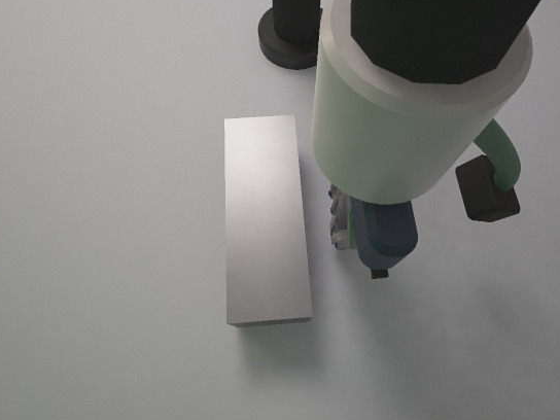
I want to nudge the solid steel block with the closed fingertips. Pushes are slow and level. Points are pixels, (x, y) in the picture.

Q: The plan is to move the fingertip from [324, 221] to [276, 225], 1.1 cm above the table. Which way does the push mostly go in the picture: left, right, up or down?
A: left

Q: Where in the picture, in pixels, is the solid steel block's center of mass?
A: [266, 219]

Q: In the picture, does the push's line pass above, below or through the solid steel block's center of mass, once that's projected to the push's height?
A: Through it

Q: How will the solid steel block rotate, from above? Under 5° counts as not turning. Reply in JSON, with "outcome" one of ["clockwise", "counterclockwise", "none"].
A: {"outcome": "none"}
